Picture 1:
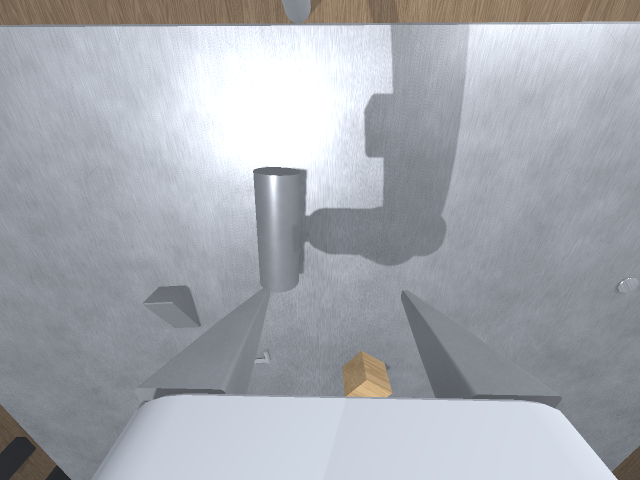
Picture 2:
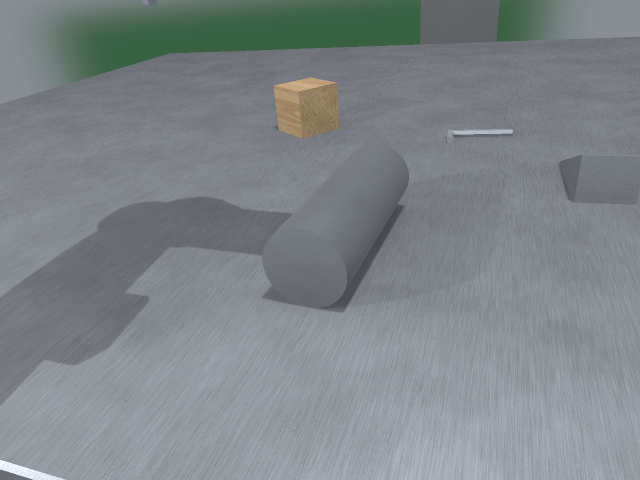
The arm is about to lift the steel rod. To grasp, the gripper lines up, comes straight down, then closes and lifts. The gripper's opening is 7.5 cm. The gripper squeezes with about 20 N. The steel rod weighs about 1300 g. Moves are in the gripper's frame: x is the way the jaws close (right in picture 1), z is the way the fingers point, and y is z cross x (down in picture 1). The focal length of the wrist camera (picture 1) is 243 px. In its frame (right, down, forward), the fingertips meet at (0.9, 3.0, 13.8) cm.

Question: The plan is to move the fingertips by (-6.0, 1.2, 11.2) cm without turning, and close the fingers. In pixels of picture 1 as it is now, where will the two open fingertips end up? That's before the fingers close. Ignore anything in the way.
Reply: (232, 230) and (307, 231)

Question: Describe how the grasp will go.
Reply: It's held firmly, and lifts cleanly.

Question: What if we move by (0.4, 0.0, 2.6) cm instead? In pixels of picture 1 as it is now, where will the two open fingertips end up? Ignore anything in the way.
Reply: (283, 266) and (396, 269)

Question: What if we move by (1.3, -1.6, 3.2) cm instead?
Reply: (296, 241) and (410, 243)

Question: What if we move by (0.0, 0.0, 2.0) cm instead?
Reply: (275, 271) and (392, 273)

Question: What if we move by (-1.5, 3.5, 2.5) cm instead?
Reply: (259, 307) and (362, 309)

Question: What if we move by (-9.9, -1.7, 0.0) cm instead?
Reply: (83, 261) and (222, 264)

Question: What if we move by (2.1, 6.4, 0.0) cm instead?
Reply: (306, 367) and (416, 369)

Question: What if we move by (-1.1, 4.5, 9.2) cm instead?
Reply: (280, 269) and (355, 271)

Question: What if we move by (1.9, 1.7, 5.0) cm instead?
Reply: (307, 269) and (402, 271)
